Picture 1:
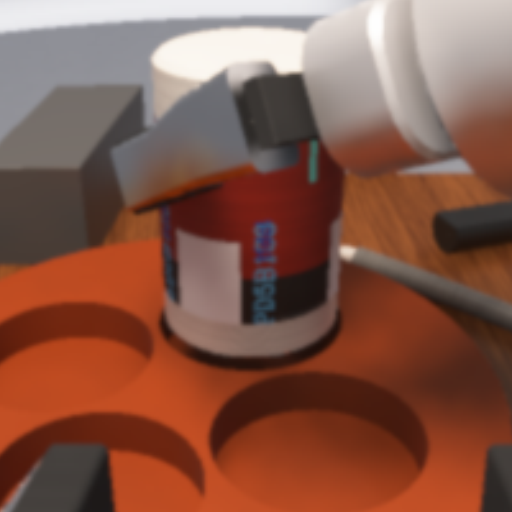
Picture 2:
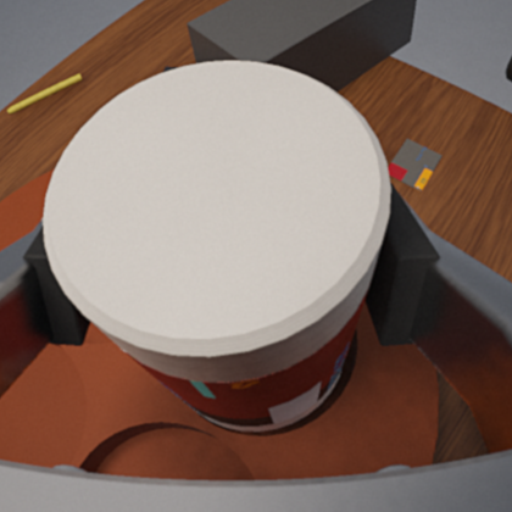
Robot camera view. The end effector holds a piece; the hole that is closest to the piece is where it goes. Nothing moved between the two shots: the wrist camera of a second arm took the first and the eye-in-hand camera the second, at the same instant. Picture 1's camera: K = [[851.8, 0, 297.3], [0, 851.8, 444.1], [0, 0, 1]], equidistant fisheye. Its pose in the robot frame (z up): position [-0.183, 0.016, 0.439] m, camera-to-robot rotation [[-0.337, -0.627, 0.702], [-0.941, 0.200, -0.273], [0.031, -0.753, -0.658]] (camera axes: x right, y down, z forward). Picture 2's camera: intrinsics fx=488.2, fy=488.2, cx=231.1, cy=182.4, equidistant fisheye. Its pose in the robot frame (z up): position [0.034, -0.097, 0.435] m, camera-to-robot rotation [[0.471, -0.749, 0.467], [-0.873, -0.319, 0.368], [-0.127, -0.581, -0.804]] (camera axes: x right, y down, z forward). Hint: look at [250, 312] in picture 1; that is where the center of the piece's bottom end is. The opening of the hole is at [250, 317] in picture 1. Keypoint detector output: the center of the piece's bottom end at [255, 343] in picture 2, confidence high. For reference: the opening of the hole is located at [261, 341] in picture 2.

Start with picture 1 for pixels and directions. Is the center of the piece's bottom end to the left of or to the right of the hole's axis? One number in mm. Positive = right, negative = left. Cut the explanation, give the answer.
0.0
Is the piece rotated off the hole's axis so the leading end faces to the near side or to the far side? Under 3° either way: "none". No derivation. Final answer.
none
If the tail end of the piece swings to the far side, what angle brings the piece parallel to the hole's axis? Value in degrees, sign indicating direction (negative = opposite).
0
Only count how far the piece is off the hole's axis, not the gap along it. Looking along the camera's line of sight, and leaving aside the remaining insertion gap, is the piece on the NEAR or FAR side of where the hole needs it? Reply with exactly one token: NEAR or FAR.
NEAR
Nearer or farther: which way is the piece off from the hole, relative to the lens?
Nearer
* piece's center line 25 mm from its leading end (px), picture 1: [250, 252]
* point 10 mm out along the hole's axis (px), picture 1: [250, 294]
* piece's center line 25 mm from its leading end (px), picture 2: [248, 319]
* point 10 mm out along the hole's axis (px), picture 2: [259, 332]
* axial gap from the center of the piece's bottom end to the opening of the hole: 3.9 mm
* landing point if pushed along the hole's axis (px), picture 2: [256, 346]
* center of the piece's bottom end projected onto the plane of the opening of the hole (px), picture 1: [250, 321]
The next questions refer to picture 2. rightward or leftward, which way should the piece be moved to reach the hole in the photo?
rightward
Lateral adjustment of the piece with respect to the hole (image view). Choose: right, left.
Right
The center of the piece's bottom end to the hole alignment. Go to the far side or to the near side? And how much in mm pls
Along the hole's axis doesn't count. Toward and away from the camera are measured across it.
1.4 mm to the far side
